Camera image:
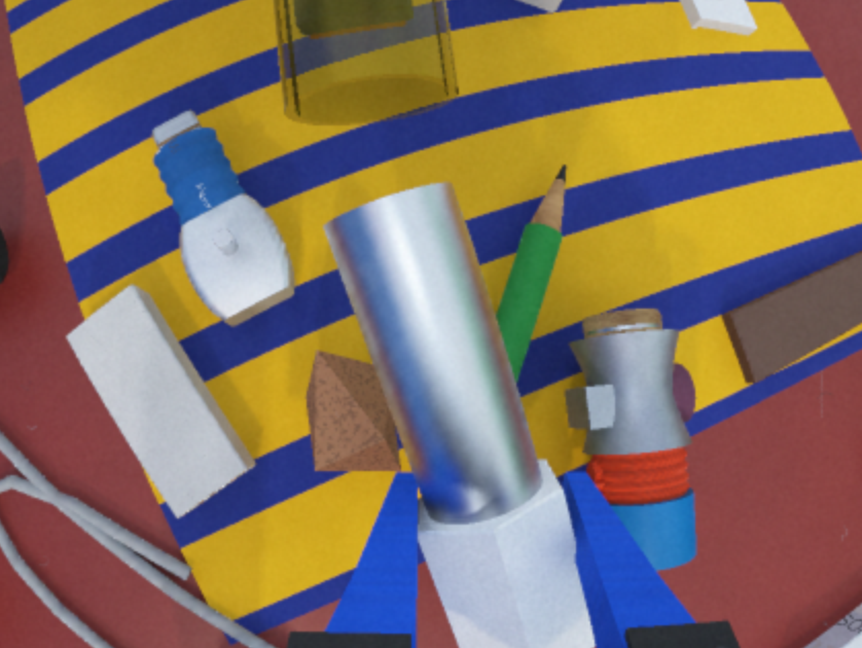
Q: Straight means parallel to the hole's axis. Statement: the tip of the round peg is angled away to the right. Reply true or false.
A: false
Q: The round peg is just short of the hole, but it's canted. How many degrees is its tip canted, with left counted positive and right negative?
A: +12°
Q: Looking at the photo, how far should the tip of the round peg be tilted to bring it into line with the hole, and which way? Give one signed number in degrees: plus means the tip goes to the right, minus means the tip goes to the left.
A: 12°
